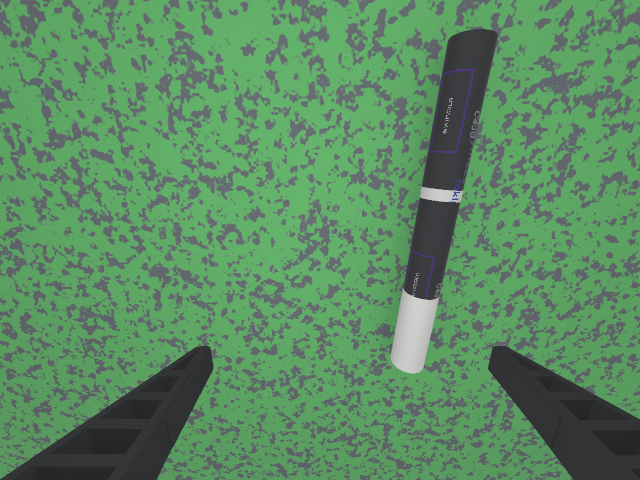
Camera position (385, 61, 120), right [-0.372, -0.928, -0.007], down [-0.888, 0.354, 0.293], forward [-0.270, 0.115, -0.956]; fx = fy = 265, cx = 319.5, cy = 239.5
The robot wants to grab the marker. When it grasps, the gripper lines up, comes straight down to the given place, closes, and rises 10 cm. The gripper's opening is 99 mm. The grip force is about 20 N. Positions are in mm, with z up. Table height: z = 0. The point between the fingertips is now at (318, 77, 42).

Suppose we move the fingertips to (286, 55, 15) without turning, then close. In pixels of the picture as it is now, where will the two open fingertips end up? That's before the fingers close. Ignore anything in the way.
(307, 354) and (515, 354)

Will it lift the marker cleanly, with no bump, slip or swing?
No
